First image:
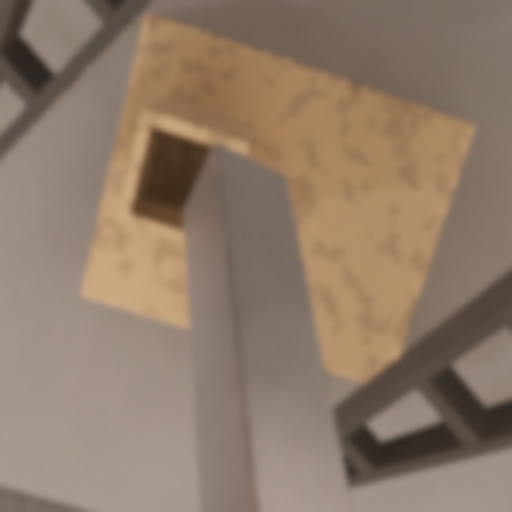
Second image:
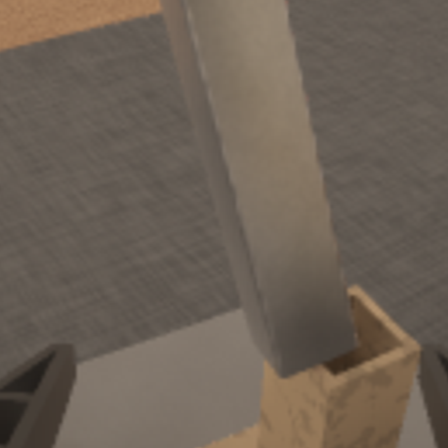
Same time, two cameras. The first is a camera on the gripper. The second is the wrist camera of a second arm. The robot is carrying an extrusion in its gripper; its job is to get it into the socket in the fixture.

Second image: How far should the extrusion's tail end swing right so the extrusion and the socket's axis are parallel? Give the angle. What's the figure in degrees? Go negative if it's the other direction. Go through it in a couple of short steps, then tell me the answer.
Tip at (304,342)
30 mm back along its center line: (246,105)
If it were straight, that would be at (330,118)
The difference has a component of 87.8 px left
At about 10.07 px/mm, that's 87.8 / 10.07 = 8.7 mm
Its tail end leans asin(8.7 / 30) = 17° that way, so its tip points right
Answer: 17
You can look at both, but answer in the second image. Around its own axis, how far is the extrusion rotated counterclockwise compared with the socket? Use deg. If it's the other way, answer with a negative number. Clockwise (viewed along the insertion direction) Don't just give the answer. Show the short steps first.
Across its tip, its midline runs from (264,358) to (342,326)
Matched to the socket, that would run from (267,362) to (338,323)
So it's rolled about 9° clockwise
Answer: -9
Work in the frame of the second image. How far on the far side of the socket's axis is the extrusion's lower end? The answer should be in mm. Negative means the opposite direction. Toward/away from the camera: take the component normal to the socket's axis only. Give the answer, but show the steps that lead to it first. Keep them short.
Tip at (304,342), socket at (344,333)
Gap along the axis ≈ 2.2 mm
Pushed straight in, it lands at (302,355)
Its miss has a component of 27.6 px to the near side
Scale that way ≈ 5.75 px/mm
Offset = 27.6 / 5.75 = 4.8 mm
Answer: -4.8
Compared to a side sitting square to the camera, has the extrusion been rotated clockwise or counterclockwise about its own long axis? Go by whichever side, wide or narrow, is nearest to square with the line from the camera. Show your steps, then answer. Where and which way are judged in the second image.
Across its tip, its midline runs from (264,358) to (342,326)
Square to the camera, that would run from (262,352) to (345,332)
So it's rolled about 16° counterclockwise
Answer: Counterclockwise
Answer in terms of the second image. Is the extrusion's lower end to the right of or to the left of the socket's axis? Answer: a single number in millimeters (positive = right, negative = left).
-4.6
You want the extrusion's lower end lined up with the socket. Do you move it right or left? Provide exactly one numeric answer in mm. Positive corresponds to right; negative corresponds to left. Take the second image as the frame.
4.6
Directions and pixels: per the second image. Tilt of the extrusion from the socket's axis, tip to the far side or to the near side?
Near side
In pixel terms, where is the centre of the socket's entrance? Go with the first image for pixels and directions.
(182,184)
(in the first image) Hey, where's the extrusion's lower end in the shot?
(235,196)
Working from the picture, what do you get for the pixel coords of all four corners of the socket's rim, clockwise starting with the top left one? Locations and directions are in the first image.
(150,125), (235,153), (212,240), (129,214)
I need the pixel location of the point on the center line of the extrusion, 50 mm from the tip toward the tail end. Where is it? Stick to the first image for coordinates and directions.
(262,413)
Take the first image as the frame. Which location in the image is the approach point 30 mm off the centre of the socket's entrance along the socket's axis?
(164,211)
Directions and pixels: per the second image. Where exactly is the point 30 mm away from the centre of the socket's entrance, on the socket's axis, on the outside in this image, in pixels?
(376,119)
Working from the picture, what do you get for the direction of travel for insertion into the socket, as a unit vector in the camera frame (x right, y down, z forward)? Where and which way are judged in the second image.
[-0.06, 0.86, 0.51]
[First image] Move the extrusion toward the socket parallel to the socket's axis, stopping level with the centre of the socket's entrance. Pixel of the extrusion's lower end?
(235,194)
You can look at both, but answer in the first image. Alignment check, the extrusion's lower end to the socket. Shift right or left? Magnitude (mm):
Left, 6.5 mm
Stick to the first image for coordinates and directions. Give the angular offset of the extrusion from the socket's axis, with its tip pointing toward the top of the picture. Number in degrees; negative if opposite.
17
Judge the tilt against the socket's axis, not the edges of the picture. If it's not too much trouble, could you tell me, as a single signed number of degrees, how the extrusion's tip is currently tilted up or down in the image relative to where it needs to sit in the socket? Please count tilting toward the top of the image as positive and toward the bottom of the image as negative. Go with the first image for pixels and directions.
+17°
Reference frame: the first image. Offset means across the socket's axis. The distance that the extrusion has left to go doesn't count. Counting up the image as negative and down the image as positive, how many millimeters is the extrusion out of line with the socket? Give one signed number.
+1.3 mm
